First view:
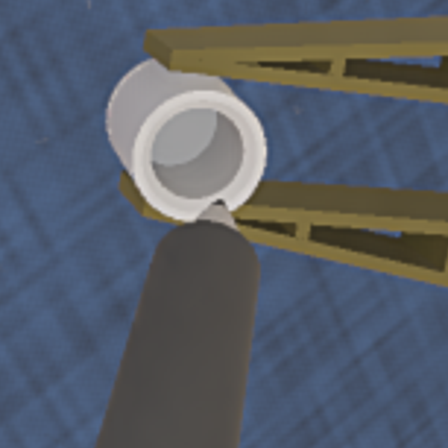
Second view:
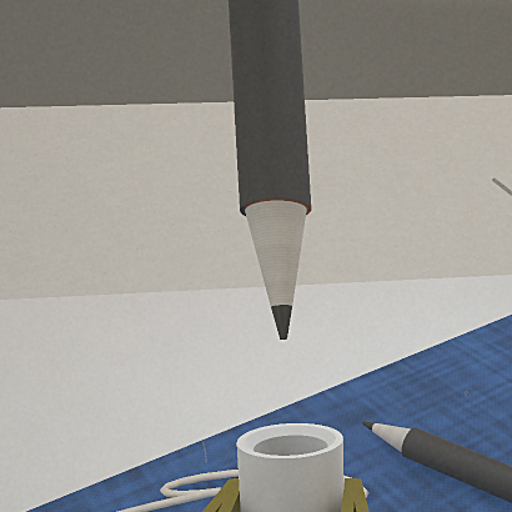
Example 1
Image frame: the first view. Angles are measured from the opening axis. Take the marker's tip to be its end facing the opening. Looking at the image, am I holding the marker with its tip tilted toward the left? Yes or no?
No
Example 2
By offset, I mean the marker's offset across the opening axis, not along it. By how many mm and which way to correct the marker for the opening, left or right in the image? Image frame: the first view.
2.0 mm right
